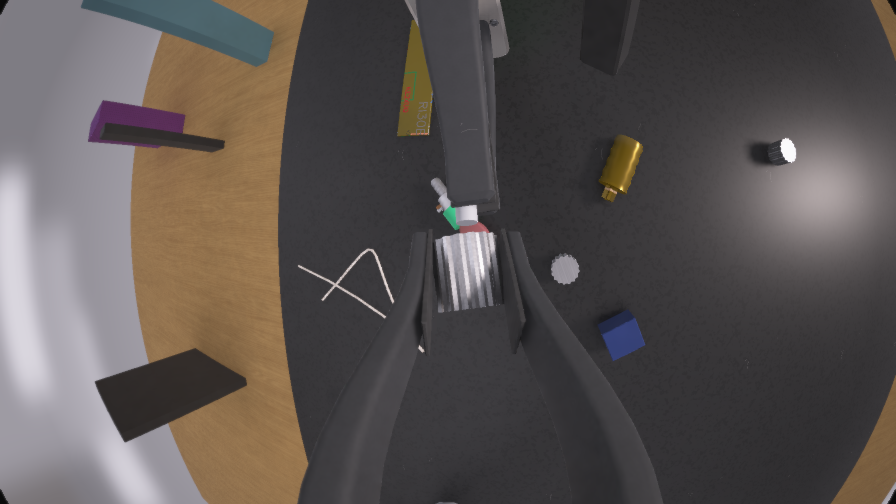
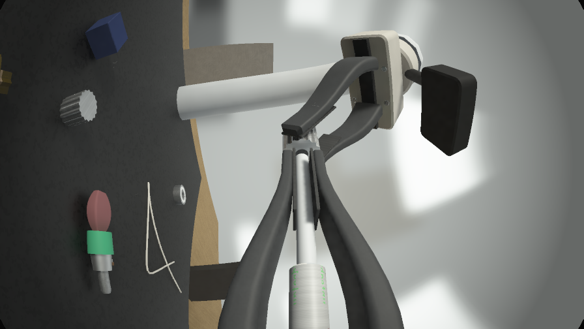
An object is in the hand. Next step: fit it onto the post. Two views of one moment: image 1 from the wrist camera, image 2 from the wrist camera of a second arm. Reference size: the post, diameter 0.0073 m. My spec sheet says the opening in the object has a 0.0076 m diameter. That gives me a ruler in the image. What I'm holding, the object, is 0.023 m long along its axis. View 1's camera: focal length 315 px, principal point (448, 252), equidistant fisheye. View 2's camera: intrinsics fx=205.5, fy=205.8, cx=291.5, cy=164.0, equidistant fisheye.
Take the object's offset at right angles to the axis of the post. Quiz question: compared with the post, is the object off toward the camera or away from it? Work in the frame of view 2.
Away from it
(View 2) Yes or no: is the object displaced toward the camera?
No
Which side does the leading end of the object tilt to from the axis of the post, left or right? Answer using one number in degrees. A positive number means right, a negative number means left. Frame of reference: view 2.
1
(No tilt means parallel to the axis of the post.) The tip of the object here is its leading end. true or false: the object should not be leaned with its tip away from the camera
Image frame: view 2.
true
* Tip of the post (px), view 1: (467, 222)
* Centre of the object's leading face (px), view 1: (463, 240)
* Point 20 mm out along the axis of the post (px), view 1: (470, 282)
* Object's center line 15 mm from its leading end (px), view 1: (469, 285)
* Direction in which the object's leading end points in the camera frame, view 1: [-0.12, -0.97, 0.19]
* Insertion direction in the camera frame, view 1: [-0.05, -0.98, 0.20]
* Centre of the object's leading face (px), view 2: (301, 154)
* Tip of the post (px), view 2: (301, 158)
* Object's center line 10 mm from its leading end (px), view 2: (300, 143)
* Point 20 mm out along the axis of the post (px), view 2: (300, 139)
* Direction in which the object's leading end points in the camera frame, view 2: [0.03, 0.69, -0.72]
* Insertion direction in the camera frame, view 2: [0.00, 0.64, -0.77]
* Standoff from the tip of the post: 6.1 mm
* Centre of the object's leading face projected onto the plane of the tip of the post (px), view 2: (302, 160)
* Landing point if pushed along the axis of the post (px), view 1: (462, 223)
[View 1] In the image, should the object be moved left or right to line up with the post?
Right
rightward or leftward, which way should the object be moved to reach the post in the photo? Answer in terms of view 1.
rightward
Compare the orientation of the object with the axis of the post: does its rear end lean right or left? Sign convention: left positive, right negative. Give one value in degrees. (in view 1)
-4
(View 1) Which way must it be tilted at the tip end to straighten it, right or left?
right
